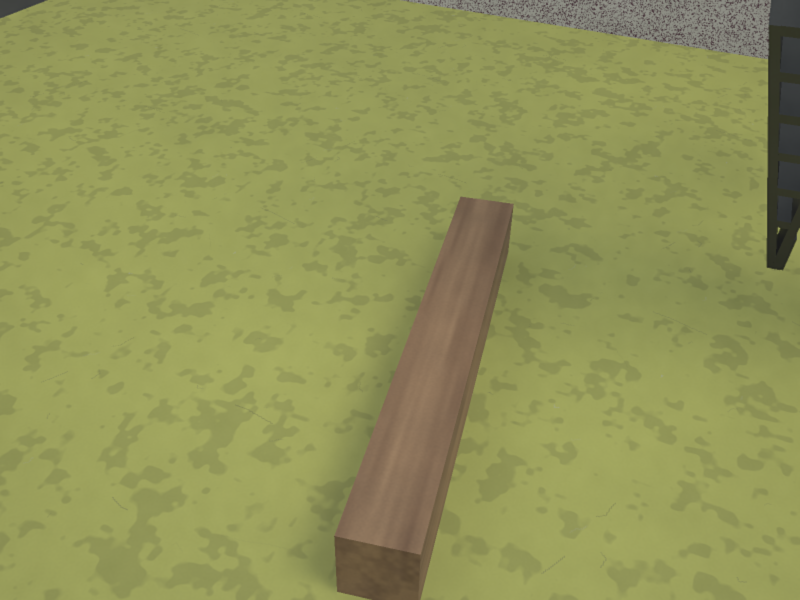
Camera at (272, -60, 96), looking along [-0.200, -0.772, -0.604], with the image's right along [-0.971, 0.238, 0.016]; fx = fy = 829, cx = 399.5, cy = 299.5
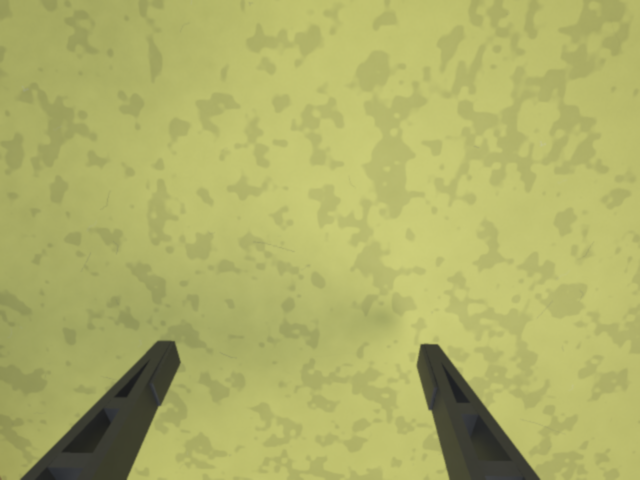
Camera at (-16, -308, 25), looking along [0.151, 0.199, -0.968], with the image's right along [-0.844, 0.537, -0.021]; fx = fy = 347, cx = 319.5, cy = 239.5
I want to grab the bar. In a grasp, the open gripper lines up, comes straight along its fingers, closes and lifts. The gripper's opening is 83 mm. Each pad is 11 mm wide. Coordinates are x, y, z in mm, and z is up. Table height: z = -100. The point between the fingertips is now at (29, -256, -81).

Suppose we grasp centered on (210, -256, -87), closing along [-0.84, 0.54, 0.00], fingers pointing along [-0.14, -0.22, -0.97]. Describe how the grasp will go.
It's held firmly, and lifts cleanly.
